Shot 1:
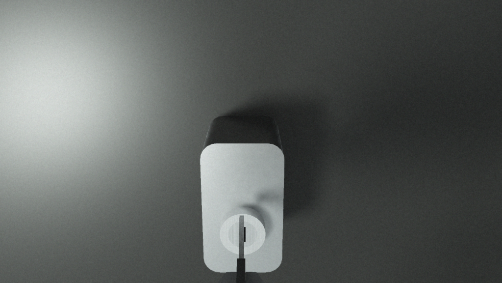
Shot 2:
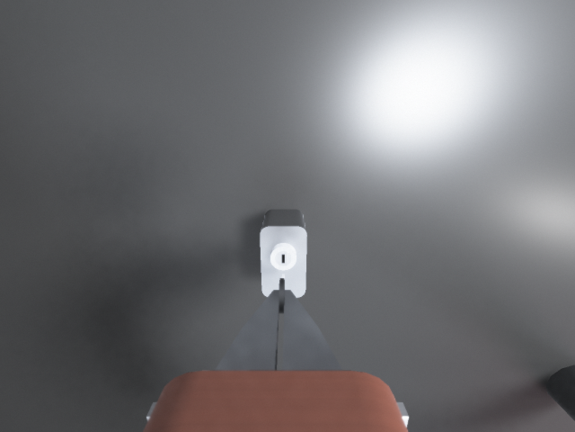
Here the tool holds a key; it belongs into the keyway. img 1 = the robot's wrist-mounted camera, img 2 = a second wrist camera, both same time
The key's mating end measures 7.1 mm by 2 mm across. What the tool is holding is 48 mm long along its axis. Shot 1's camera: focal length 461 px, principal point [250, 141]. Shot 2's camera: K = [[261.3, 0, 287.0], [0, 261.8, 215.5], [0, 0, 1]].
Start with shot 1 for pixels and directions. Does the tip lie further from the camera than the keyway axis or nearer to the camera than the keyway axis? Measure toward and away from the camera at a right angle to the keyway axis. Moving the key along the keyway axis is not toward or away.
nearer
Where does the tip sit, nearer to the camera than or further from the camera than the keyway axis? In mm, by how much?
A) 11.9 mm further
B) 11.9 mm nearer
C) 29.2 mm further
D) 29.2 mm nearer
B
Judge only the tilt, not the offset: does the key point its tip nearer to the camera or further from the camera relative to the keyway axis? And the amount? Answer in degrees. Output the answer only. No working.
nearer, 13.7°
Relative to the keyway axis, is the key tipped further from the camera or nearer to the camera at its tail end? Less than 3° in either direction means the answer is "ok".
further
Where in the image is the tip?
[241, 217]
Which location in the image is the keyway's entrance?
[242, 234]
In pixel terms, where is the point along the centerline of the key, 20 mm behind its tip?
[241, 251]
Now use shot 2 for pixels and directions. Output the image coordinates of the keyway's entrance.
[283, 258]
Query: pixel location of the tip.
[283, 276]
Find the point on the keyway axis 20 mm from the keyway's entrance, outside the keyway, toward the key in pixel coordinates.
[282, 271]
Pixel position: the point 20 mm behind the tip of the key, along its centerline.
[282, 285]
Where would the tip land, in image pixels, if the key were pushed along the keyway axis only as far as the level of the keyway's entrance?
[283, 272]
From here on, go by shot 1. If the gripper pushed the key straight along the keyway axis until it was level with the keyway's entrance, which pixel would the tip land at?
[242, 210]
